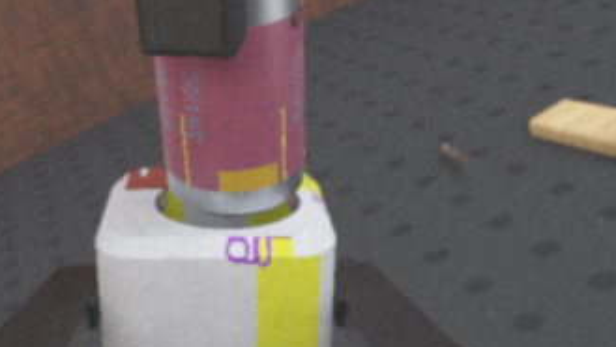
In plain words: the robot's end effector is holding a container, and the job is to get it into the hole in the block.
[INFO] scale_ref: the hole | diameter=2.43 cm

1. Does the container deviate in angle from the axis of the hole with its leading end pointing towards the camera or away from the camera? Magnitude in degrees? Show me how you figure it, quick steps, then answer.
If it were straight, the container would be seen about 69° from end-on
It's seen about 57° from end-on
Its rear end leans 69 - 57 = 12° towards the camera, so its leading end points away from the camera
Answer: away, 12°

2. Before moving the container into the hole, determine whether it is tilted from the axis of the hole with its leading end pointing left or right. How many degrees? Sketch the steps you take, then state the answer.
Leading end at x=236, y=185
20 mm back along its center line: x=229, y=75
If it were straight, that would be at x=236, y=66
The difference has a component of 6.6 px left
At about 6.39 px/mm, that's 6.6 / 6.39 = 1.0 mm
Its rear end leans asin(1.0 / 20) = 3° that way, so its leading end points right
Answer: right, 3°

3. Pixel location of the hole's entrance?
x=227, y=200

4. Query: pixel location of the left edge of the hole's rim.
x=154, y=200

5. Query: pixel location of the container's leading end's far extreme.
x=235, y=156

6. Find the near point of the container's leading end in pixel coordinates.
x=237, y=217

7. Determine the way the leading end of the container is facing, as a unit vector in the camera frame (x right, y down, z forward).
[0.06, 0.86, 0.51]

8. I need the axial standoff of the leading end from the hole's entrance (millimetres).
2.1 mm

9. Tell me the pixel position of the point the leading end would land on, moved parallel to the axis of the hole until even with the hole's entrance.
x=236, y=197
